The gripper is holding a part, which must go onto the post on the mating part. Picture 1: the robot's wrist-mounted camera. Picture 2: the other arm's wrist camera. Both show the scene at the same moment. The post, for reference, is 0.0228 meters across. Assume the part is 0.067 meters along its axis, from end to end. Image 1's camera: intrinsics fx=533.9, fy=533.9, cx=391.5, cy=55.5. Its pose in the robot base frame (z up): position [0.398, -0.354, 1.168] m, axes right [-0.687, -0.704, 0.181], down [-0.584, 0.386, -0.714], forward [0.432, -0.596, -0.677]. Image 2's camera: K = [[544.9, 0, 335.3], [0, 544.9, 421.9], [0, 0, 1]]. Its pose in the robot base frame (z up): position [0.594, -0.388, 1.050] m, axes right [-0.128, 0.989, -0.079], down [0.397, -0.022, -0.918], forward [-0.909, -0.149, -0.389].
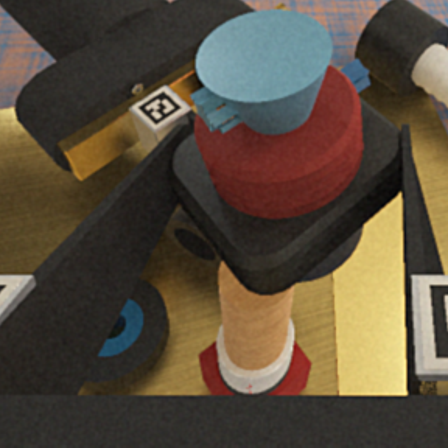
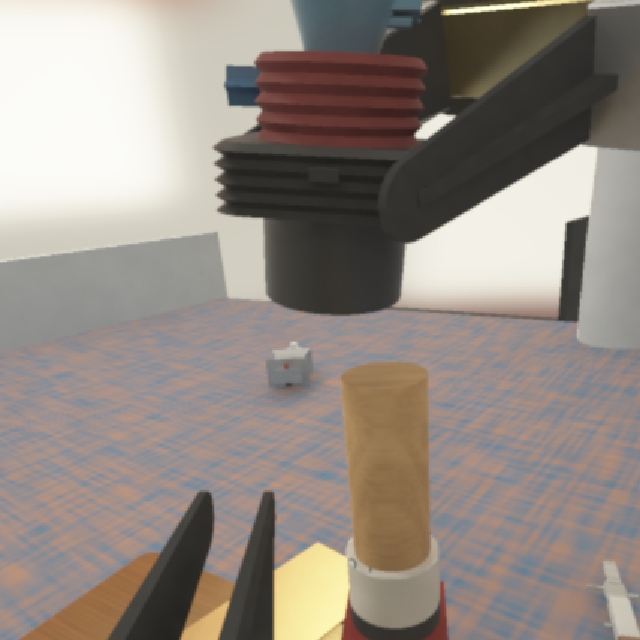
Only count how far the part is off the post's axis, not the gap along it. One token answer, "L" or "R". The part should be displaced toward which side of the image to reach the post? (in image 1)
L
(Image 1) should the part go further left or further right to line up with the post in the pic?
further left
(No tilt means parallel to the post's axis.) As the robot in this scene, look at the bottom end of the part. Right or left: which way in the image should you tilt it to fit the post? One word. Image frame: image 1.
left
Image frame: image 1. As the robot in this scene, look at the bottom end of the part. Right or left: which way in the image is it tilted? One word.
right
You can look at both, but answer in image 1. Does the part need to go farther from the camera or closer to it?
Closer to the camera, by 4.7 mm.
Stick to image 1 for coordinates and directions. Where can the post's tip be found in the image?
(257, 271)
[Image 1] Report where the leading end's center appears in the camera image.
(303, 223)
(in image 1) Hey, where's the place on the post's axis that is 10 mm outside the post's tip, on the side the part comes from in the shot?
(258, 256)
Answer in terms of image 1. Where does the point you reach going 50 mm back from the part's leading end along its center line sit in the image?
(277, 107)
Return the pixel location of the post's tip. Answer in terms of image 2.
(383, 374)
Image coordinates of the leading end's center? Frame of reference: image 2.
(333, 292)
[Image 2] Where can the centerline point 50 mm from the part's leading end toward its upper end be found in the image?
(341, 58)
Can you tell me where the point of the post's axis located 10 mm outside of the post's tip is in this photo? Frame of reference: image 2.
(382, 337)
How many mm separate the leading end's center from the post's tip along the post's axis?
21.3 mm
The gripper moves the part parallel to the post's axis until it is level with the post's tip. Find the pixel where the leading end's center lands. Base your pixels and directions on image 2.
(339, 371)
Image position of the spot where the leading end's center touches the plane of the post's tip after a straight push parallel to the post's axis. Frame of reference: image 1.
(298, 257)
